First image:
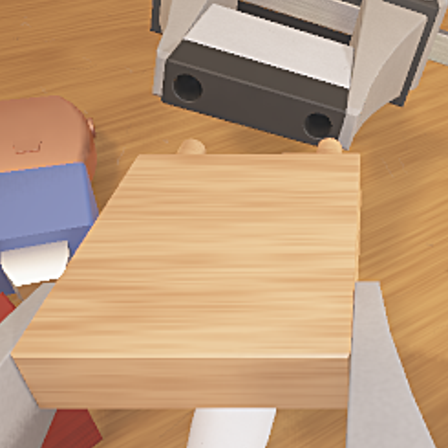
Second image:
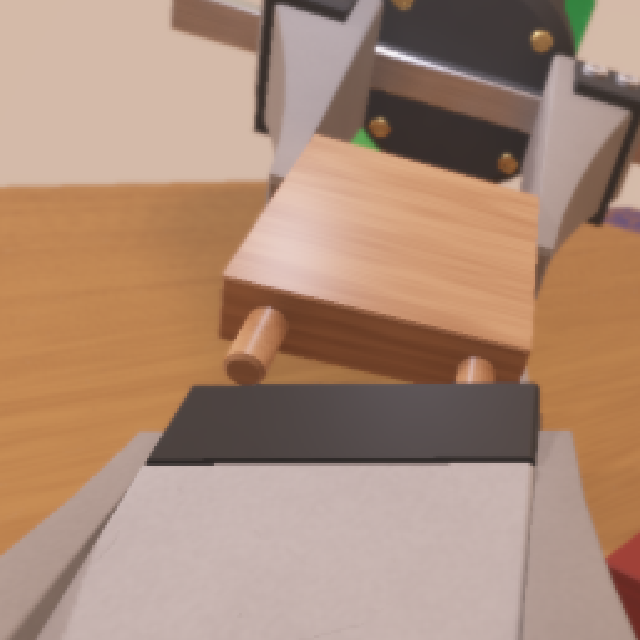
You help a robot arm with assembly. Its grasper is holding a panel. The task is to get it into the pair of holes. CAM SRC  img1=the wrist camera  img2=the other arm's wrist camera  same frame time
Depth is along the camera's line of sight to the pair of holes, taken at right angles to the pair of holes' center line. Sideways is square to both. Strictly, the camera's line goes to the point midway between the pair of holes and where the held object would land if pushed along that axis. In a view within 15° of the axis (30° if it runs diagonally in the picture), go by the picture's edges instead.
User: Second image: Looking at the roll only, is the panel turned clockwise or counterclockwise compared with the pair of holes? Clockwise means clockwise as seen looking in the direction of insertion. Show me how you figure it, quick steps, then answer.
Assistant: Across its tip, its midline runs from (221, 367) to (487, 426)
Matched to the pair of holes, that would run from (225, 400) to (491, 396)
So it's rolled about 18° counterclockwise
Answer: counterclockwise

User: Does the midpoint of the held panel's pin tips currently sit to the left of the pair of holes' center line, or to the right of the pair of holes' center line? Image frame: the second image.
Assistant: left

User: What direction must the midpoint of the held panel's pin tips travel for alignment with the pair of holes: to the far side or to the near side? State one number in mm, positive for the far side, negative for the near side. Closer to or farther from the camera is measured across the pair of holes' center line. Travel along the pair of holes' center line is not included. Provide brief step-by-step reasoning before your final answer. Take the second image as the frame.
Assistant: The second image: tip at (358, 398), pair of holes at (372, 416)
The first image: tip at (261, 148), pair of holes at (253, 107)
Let g be the gap along the axis, d the offset away from the second image's camera, and s the offset to the right in the second image
s ≈ -2.2 mm
In the second image it looks 1.8 mm out along the axis: 0.68 g - 0.74 d - 0.01 s = 1.8
In the first image it looks 6.9 mm out along the axis: 0.47 g + 0.75 d + 0.47 s = 6.9
Solving: g = 8.4 mm, d = 5.3 mm
Answer: -5.3
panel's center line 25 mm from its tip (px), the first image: (239, 219)
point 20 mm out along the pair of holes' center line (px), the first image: (234, 154)
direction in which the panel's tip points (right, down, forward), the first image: [0.01, -0.59, 0.81]
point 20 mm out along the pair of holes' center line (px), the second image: (402, 318)
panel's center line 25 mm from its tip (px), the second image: (392, 291)
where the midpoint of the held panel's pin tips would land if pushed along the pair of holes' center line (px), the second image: (343, 443)
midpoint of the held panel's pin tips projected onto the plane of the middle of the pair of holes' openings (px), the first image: (268, 129)
